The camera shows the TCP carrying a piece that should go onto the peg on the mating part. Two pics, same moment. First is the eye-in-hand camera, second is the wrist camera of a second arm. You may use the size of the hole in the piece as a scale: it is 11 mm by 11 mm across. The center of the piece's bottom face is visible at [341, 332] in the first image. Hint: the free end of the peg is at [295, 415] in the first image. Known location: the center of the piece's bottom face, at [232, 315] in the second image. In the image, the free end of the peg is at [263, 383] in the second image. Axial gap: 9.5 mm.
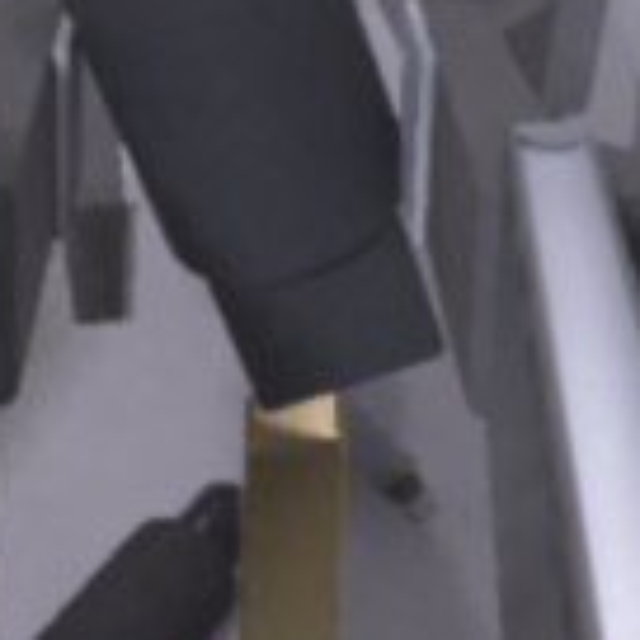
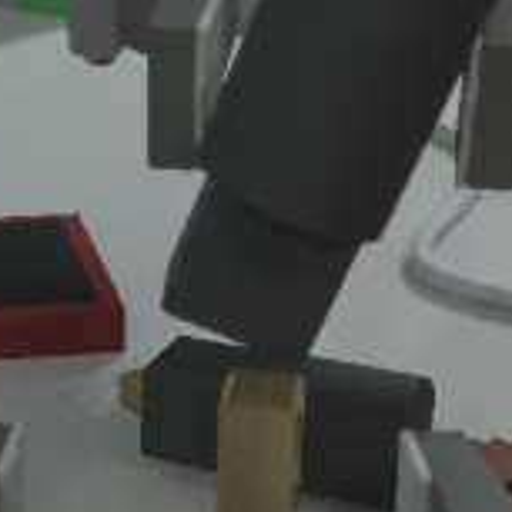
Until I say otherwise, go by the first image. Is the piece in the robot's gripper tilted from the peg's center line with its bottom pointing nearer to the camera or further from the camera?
Further
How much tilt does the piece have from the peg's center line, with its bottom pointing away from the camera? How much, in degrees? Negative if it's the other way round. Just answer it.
6
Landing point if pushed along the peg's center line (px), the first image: [337, 412]
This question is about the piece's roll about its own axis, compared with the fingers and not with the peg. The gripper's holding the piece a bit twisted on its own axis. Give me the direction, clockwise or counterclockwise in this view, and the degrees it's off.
Counterclockwise, 6°
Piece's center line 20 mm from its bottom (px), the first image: [277, 171]
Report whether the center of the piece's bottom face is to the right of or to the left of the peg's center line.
Right
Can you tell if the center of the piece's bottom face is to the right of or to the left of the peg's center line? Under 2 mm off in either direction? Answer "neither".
Right
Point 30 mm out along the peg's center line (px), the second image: [276, 157]
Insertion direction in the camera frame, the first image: [0.00, 0.91, 0.41]
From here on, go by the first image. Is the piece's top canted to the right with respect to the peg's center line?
No
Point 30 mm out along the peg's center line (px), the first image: [305, 151]
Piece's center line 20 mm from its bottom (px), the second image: [298, 171]
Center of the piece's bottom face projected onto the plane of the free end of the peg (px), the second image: [229, 383]
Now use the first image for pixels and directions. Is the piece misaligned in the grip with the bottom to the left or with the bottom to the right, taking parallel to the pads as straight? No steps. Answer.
Right
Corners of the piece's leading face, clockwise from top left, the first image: [243, 310], [415, 251], [448, 356], [262, 418]
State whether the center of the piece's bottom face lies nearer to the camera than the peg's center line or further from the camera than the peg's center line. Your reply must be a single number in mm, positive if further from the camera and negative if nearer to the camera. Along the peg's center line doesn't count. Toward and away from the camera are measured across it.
1
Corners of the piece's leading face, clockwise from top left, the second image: [166, 264], [300, 318], [303, 370], [159, 312]
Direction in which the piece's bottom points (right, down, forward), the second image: [-0.37, 0.82, 0.43]
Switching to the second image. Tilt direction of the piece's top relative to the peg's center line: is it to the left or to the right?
Right
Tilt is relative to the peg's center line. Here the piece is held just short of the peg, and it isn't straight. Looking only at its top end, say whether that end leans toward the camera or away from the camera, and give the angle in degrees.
Away from the camera, 3°
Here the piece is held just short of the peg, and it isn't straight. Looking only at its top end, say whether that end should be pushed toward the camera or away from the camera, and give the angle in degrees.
Toward the camera, 3°
